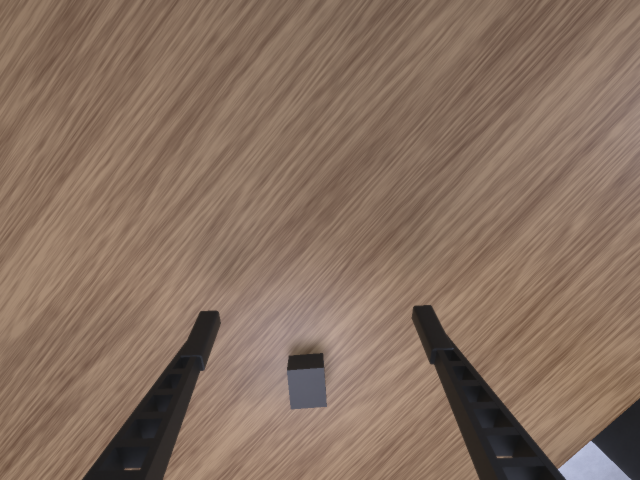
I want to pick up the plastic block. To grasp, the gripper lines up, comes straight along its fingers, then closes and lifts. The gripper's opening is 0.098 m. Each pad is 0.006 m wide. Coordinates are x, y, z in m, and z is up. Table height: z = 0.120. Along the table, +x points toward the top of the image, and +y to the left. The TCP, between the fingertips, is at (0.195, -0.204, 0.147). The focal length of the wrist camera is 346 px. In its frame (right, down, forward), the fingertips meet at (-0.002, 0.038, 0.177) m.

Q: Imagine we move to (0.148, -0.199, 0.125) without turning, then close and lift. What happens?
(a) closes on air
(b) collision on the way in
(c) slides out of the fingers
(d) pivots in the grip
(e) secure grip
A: e

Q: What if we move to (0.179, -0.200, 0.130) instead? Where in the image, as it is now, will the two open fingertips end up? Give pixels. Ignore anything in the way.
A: (223, 331) and (396, 327)
